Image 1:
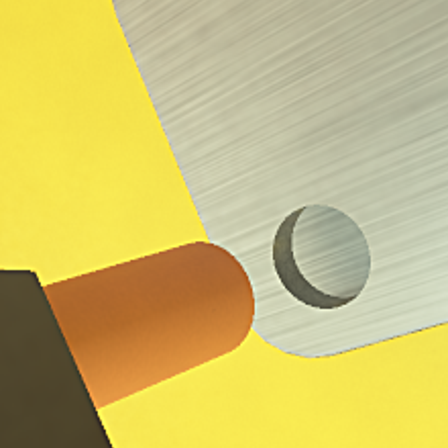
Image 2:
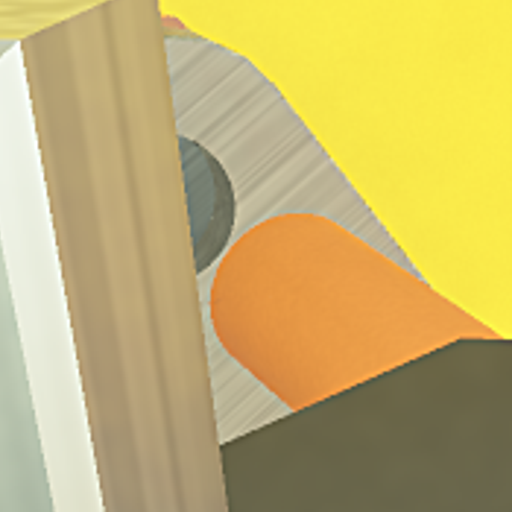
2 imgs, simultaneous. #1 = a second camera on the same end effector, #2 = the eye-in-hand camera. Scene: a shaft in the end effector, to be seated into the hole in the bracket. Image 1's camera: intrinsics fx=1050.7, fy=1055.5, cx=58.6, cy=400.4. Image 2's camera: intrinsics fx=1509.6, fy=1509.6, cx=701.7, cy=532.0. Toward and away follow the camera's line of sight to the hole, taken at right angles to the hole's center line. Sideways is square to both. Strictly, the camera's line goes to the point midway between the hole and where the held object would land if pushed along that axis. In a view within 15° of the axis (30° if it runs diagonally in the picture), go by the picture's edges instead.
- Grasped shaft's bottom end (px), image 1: (204, 299)
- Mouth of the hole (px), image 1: (320, 257)
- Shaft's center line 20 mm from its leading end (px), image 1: (124, 328)
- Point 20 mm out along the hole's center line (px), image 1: (263, 289)
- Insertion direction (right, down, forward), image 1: [0.63, -0.35, 0.69]
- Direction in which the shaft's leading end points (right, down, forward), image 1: [0.67, -0.27, 0.69]
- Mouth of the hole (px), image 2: (159, 210)
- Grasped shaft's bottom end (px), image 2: (292, 295)
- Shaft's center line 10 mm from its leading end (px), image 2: (335, 329)
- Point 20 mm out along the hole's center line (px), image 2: (217, 256)
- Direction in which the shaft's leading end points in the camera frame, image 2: [-0.62, -0.45, 0.64]
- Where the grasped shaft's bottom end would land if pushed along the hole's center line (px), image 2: (187, 216)
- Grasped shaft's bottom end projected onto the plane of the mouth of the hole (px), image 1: (304, 246)
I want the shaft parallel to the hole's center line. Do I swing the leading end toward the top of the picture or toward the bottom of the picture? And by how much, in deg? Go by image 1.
5.1° up
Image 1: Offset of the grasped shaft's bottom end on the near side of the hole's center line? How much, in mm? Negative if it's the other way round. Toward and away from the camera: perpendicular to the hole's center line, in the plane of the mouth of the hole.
-1.7
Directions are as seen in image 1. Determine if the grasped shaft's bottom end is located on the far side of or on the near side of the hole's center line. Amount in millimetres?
1.7 mm to the far side
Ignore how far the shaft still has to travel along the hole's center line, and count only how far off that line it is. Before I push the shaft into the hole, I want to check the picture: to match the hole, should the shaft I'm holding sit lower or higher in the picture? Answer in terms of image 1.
lower
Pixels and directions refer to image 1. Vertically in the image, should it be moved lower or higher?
Lower
